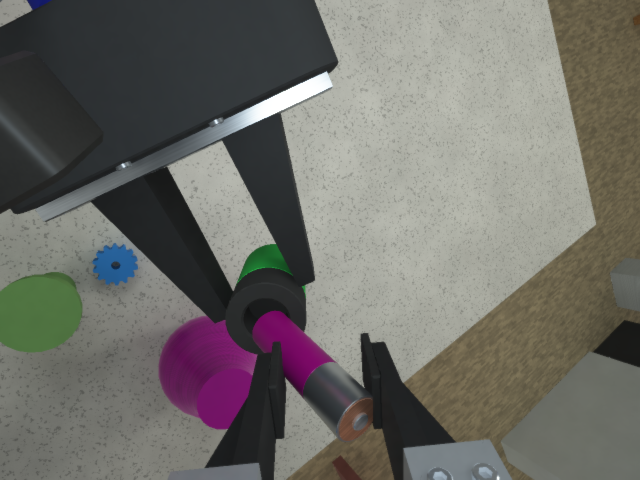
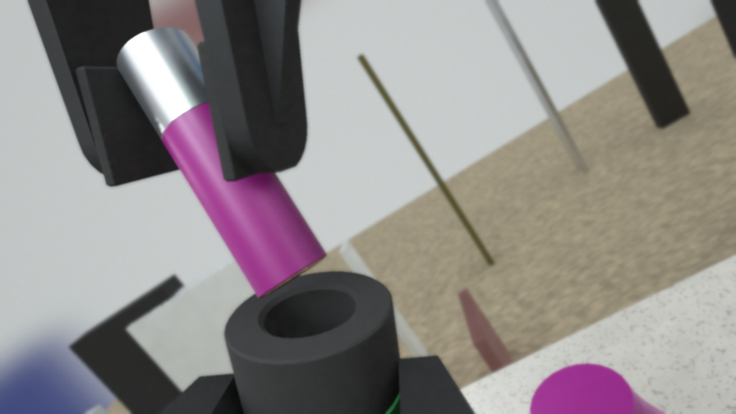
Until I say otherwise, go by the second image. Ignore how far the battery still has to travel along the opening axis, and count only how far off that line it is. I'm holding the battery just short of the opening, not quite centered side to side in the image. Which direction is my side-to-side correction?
Rightward.
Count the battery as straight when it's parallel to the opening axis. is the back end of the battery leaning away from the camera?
yes
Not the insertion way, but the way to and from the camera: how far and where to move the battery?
1.1 mm closer to the camera
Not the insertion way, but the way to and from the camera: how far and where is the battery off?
1.1 mm too far from the camera
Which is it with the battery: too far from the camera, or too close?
Too far from the camera, 1.1 mm.
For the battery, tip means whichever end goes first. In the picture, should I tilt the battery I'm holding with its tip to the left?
Yes
